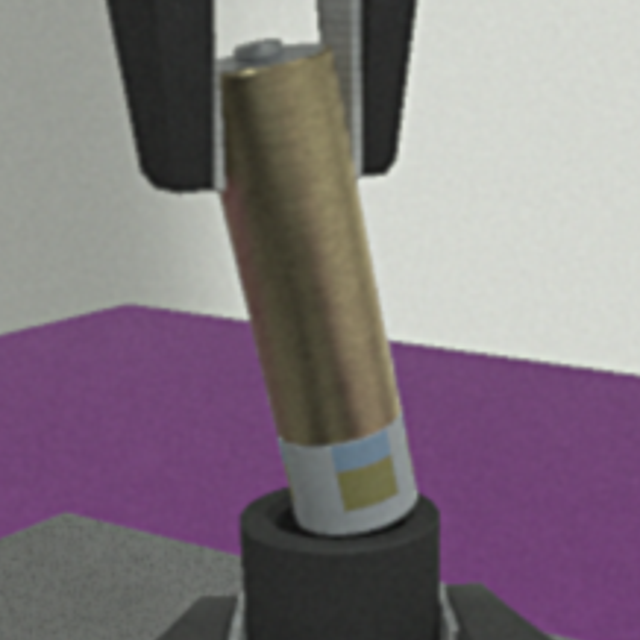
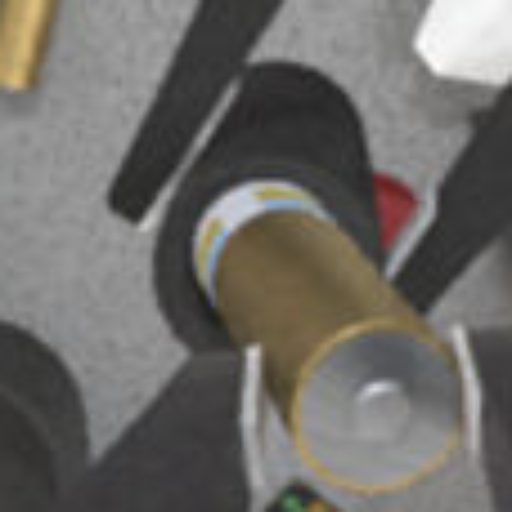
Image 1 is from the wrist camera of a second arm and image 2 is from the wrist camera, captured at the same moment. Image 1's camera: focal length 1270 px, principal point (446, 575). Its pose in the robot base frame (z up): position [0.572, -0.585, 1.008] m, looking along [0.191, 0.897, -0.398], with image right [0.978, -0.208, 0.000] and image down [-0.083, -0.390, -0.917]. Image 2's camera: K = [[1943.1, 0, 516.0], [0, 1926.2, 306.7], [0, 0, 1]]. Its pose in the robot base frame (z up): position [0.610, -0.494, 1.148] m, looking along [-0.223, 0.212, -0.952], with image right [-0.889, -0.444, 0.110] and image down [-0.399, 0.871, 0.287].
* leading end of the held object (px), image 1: (357, 506)
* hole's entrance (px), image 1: (340, 512)
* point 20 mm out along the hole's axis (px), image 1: (334, 346)
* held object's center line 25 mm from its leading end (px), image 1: (313, 302)
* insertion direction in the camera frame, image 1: [0.00, 0.92, 0.40]
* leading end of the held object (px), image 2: (264, 248)
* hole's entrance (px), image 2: (270, 272)
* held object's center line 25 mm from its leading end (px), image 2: (315, 318)
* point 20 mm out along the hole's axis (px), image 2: (267, 330)
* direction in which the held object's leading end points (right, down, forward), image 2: [-0.30, -0.28, 0.91]
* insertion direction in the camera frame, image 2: [-0.11, -0.29, 0.95]
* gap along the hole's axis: 1.4 mm
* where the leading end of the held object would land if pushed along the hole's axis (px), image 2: (264, 245)
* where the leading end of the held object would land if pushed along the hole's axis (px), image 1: (357, 518)
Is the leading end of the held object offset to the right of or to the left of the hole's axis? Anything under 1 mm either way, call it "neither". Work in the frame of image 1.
right
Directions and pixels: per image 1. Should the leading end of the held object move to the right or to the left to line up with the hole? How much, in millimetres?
2.0 mm left
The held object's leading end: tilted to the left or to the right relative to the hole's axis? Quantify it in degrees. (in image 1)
10° right
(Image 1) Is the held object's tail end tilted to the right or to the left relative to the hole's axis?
left
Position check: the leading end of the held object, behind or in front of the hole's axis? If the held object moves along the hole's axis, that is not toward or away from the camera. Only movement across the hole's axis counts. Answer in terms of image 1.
in front
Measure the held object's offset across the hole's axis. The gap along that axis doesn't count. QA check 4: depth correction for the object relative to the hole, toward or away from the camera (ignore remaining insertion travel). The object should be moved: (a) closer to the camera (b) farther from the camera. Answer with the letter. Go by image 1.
b
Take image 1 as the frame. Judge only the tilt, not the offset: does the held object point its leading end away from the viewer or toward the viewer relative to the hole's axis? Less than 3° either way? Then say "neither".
away
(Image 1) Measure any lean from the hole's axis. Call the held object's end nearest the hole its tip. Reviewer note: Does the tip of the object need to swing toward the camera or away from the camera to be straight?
The tip needs to swing 6° toward the camera.
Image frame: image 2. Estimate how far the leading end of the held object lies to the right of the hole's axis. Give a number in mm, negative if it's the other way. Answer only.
-0.8
